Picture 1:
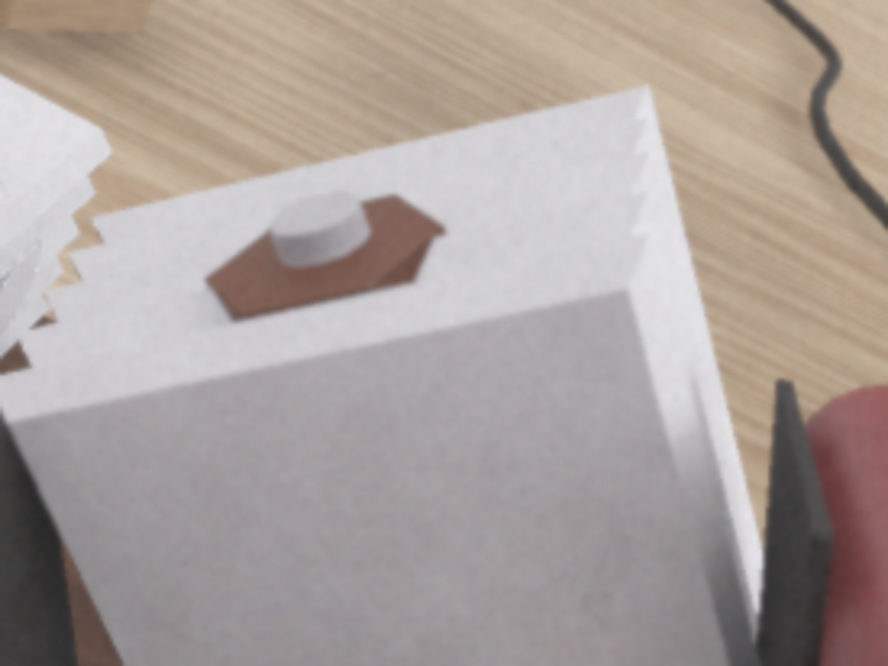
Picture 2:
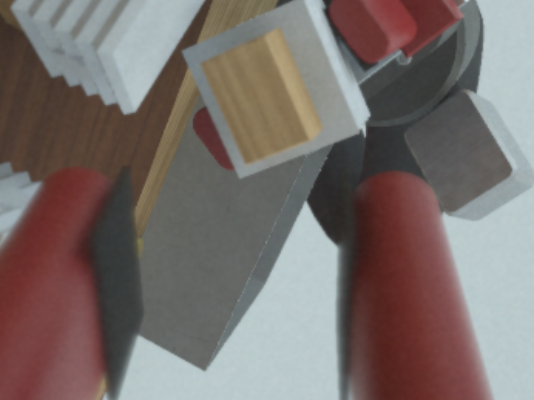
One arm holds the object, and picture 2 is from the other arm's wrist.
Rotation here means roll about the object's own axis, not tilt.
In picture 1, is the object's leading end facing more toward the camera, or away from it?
away
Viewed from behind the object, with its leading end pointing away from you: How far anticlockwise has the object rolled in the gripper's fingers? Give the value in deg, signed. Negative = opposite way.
+15
